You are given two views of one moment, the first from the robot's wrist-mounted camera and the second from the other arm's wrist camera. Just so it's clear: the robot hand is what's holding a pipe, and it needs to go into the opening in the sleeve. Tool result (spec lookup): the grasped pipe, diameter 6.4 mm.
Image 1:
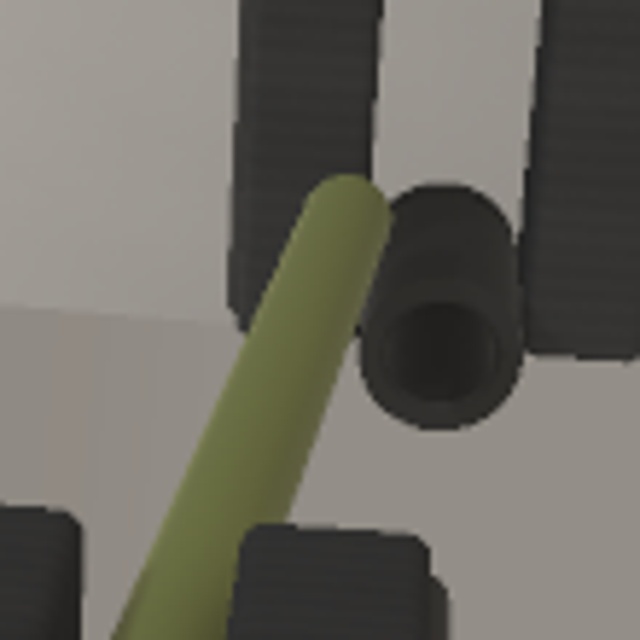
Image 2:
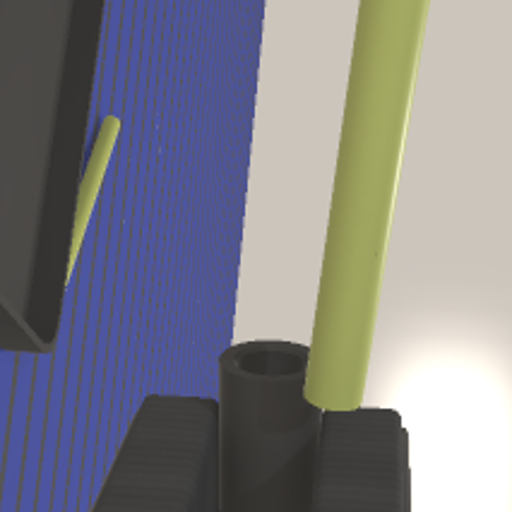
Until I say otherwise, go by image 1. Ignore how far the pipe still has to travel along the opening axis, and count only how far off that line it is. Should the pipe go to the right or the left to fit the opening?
It should go to the right.
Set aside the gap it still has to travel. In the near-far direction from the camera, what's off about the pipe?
It's too near the camera.
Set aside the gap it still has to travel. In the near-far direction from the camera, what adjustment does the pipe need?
Move it farther from the camera.
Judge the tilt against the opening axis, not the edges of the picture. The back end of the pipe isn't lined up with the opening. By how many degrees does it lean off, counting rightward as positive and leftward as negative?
-5°
